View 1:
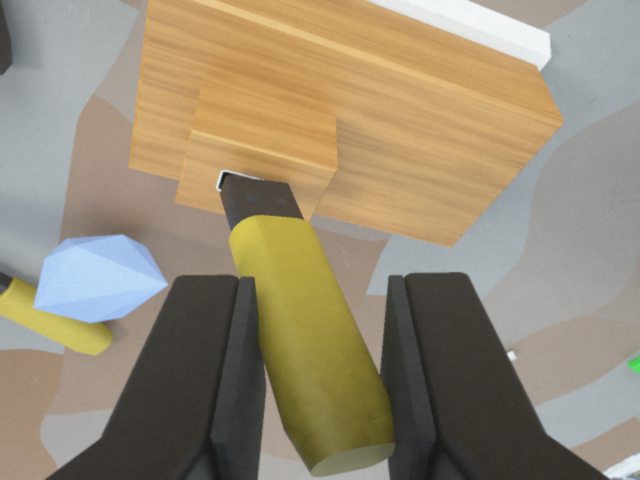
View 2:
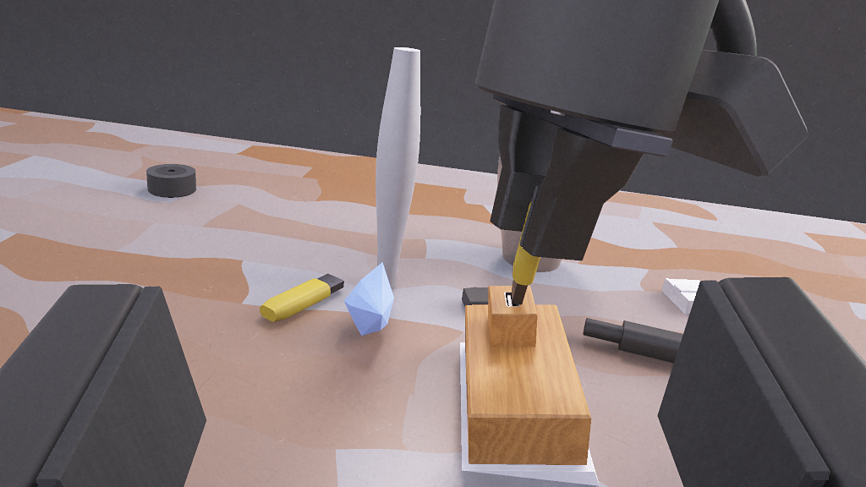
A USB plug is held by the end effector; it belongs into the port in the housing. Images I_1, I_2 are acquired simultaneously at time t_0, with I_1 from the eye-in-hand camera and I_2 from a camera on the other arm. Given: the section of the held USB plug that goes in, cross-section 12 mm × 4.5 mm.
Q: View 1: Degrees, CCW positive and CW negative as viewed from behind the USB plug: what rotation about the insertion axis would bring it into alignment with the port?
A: 3.8°
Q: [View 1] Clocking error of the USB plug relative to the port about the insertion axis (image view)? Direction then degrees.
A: CW 3.8 deg
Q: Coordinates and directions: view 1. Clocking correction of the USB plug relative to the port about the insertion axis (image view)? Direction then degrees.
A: CCW 3.8 deg
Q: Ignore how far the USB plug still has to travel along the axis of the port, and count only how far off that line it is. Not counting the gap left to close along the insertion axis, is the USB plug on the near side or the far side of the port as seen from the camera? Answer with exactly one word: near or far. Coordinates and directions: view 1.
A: near
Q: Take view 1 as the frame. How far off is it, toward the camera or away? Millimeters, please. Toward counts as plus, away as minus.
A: +2.1 mm
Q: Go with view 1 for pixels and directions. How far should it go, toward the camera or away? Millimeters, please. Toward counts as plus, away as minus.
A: -2.1 mm
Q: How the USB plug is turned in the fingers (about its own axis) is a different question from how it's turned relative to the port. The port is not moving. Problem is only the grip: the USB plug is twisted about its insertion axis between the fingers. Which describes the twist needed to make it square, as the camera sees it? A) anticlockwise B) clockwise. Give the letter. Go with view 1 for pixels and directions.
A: A
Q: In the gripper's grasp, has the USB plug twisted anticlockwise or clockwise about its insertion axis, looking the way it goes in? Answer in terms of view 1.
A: Clockwise
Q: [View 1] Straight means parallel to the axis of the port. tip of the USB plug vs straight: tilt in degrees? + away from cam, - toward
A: +5.6°
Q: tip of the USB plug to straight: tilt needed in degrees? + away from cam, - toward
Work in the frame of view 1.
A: -5.6°
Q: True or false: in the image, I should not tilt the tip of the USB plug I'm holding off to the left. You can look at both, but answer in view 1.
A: True
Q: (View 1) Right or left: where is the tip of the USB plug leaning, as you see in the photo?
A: left
